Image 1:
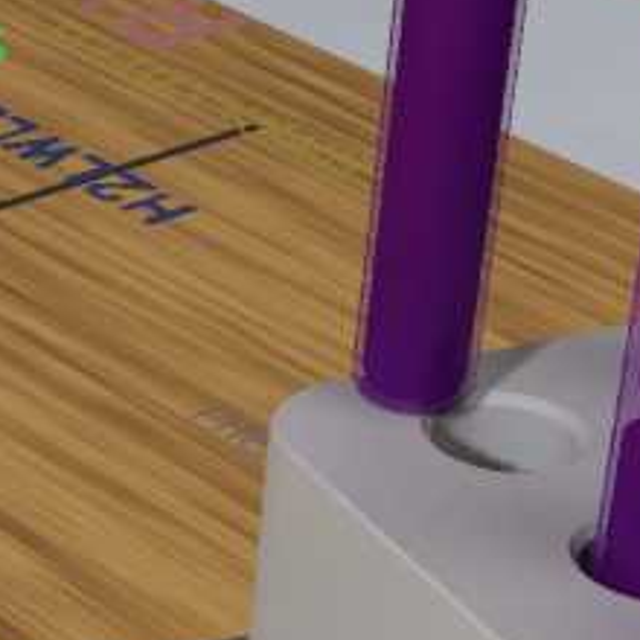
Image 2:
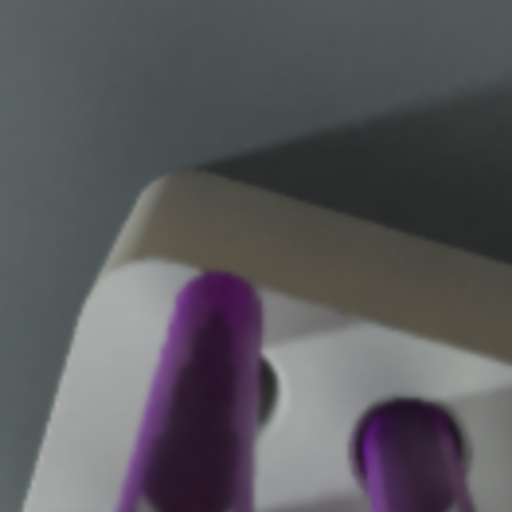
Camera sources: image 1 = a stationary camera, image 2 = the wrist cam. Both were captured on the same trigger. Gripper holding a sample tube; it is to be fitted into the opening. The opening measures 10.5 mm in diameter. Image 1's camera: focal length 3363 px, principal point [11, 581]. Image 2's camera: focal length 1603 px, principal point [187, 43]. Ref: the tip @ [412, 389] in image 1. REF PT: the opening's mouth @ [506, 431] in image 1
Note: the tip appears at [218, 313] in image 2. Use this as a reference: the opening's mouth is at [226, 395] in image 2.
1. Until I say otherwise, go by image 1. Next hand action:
Shift the sample tube 6.9 mm right and 4.3 mm closer to the camera. Then guide it straight in.
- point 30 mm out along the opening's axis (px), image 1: [563, 28]
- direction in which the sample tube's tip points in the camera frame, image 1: [-0.05, 0.86, 0.52]
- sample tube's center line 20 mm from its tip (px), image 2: [208, 373]
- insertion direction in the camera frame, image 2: [0.06, -0.09, 0.99]
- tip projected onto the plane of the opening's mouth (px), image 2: [218, 313]
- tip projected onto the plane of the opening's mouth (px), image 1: [411, 391]

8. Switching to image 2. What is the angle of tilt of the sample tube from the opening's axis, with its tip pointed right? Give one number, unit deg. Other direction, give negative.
0
